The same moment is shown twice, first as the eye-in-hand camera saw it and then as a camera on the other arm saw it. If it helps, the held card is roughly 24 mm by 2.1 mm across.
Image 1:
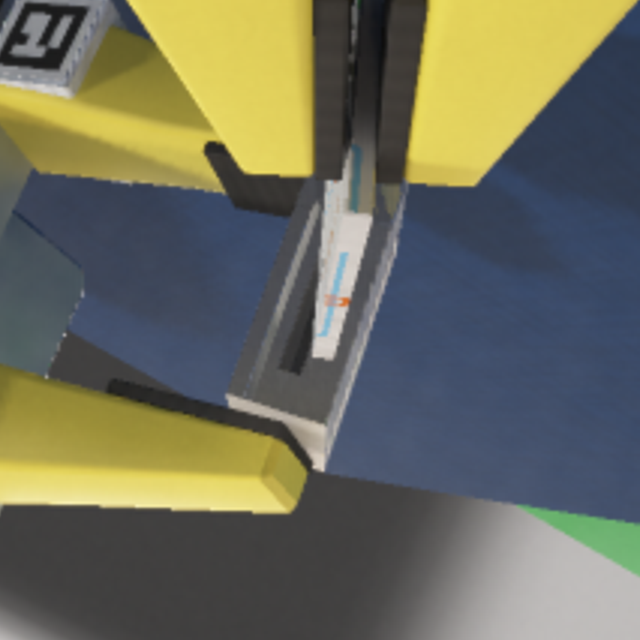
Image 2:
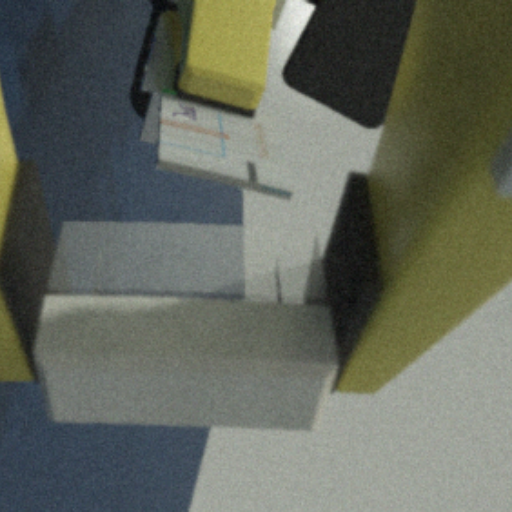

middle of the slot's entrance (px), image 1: (321, 281)
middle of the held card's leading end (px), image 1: (331, 246)
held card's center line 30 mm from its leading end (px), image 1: (365, 88)
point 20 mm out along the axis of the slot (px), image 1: (323, 210)
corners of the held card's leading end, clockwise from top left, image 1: (329, 142), (349, 144), (333, 359), (311, 357)
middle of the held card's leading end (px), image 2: (226, 179)
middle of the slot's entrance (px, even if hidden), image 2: (188, 258)
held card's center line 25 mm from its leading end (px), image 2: (219, 119)
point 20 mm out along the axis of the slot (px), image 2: (191, 181)
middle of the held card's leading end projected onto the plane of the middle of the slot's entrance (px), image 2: (229, 274)
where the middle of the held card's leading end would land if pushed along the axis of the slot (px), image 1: (327, 330)
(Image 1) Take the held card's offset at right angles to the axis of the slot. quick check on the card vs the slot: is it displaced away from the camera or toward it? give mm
toward the camera, 6 mm
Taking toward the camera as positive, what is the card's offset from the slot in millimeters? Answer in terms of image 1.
6 mm
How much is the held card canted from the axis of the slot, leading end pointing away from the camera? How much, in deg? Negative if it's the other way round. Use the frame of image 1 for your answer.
-1
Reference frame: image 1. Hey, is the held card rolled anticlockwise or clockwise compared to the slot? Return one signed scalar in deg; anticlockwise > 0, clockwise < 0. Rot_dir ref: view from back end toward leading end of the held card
+14
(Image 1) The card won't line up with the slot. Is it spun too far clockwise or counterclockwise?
It's spun 14° too far counterclockwise.
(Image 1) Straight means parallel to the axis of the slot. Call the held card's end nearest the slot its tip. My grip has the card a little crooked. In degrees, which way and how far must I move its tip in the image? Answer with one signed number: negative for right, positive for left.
-4°
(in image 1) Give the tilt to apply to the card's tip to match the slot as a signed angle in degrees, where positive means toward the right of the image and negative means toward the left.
+4°
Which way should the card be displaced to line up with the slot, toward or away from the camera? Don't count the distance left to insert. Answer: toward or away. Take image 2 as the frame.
toward
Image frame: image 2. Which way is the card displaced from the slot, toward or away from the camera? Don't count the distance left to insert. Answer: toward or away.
away
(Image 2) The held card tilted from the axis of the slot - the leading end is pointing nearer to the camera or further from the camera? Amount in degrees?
nearer, 4 degrees
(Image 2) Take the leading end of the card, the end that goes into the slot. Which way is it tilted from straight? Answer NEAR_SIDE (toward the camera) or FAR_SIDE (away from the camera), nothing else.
NEAR_SIDE
